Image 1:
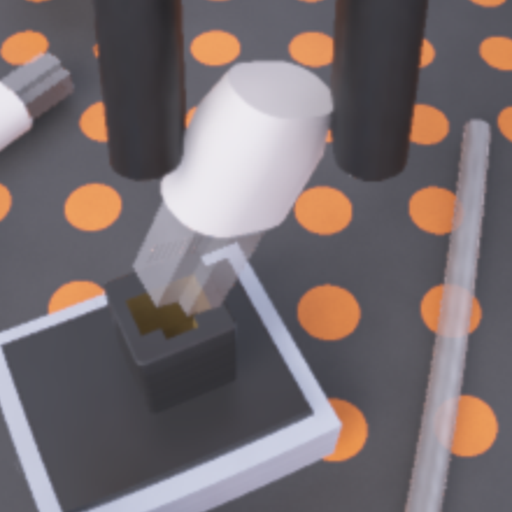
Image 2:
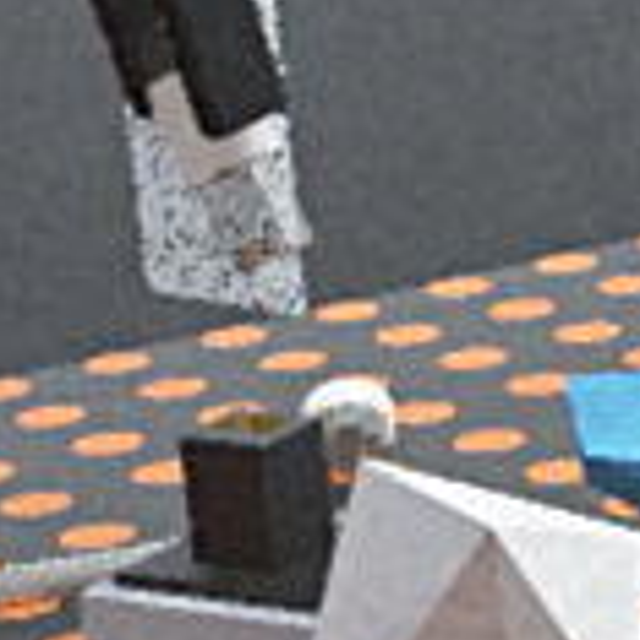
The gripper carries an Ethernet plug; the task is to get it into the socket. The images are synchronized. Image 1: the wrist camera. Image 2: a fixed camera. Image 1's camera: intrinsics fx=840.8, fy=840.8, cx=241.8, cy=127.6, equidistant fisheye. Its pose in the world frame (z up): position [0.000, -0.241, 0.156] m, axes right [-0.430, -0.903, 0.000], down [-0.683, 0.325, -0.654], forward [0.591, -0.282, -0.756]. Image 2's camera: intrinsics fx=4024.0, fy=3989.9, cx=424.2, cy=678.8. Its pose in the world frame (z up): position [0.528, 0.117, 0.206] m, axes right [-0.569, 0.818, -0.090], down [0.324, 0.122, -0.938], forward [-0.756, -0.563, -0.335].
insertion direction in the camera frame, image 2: [0.09, 0.94, 0.33]
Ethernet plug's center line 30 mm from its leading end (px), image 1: (275, 103)
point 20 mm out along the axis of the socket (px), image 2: (236, 300)
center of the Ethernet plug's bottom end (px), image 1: (181, 279)
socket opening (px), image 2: (250, 425)
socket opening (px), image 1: (168, 304)
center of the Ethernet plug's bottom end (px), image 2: (276, 259)
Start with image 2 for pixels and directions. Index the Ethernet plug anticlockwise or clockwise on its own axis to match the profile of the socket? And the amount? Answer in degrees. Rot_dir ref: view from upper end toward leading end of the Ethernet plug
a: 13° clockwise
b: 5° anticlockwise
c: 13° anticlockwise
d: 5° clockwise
d
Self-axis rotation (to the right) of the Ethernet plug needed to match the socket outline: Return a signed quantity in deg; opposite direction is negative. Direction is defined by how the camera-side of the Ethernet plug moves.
-5
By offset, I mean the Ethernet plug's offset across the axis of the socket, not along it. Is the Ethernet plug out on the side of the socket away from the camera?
Yes
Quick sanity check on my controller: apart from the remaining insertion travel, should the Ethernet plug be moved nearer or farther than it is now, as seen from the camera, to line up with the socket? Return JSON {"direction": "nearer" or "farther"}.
{"direction": "nearer"}
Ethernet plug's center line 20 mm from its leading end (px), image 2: (219, 141)
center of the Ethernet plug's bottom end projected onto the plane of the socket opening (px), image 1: (191, 358)
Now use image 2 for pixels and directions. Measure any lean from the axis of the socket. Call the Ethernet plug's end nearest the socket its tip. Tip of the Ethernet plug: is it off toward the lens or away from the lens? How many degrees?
Toward the lens, 16°
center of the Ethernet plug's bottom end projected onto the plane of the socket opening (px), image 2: (292, 407)
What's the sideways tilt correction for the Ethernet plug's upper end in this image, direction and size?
Right, 19°
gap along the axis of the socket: 24 mm
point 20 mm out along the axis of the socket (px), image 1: (157, 235)
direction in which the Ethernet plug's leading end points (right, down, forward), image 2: [0.43, 0.90, 0.07]
